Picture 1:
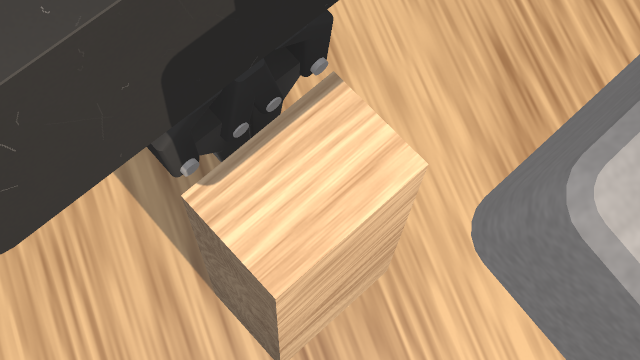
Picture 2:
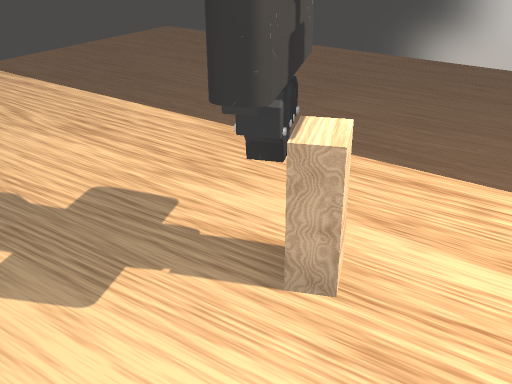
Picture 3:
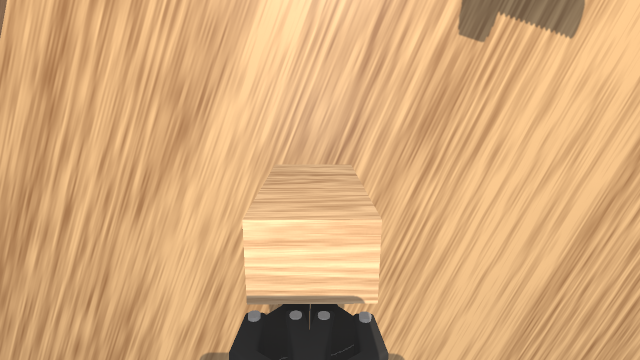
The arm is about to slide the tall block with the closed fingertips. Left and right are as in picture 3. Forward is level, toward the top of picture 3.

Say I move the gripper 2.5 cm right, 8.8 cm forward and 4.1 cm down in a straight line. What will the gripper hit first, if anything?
The tall block
